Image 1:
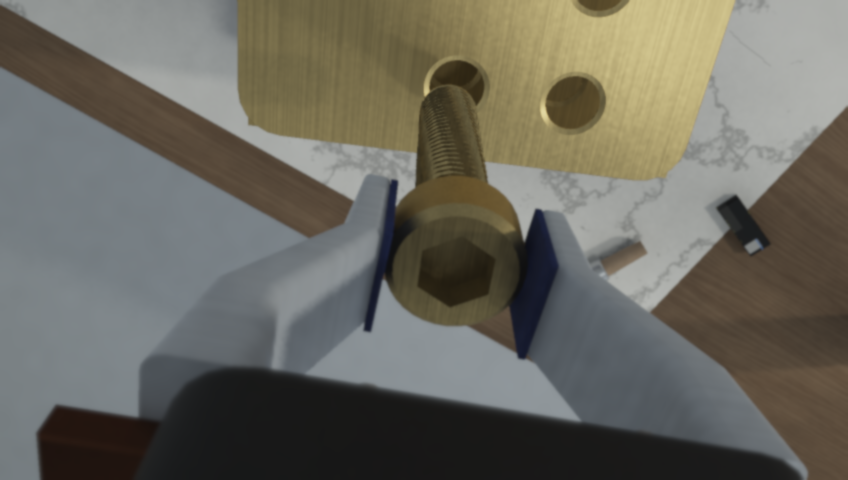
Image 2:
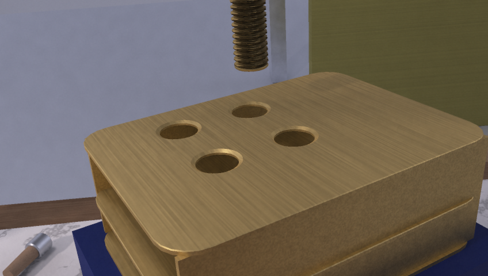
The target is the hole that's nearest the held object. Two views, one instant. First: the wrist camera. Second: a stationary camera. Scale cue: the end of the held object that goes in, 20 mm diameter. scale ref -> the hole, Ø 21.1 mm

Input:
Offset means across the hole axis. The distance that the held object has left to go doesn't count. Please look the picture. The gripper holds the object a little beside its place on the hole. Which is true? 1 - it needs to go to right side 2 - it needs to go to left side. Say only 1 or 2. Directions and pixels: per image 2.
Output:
2

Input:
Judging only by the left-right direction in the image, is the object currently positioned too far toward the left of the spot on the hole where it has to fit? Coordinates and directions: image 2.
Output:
No

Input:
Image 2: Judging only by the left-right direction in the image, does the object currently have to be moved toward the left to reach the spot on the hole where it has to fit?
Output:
Yes

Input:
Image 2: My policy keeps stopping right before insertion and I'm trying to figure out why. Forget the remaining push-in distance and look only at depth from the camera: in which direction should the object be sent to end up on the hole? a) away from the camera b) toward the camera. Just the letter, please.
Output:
b

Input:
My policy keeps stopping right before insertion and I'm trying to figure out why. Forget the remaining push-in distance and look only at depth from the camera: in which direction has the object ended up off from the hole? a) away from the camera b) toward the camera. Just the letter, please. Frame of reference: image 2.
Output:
a

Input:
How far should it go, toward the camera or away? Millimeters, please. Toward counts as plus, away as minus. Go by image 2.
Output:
+2.8 mm
